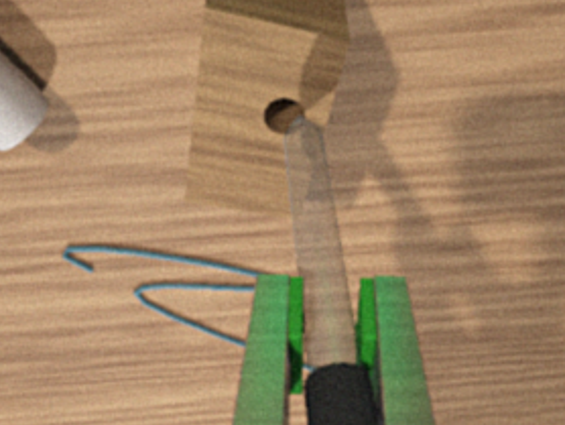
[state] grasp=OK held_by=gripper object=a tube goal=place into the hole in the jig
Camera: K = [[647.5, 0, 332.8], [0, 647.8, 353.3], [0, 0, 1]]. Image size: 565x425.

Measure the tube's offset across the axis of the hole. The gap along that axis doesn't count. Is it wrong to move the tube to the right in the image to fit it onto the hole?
Yes

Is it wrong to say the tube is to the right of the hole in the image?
No

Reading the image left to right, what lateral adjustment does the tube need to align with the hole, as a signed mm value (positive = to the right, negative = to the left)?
-3.9 mm

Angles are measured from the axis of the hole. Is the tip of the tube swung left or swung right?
It's swung left.

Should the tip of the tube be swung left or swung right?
It should be swung right.

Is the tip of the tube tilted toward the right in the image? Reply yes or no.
no
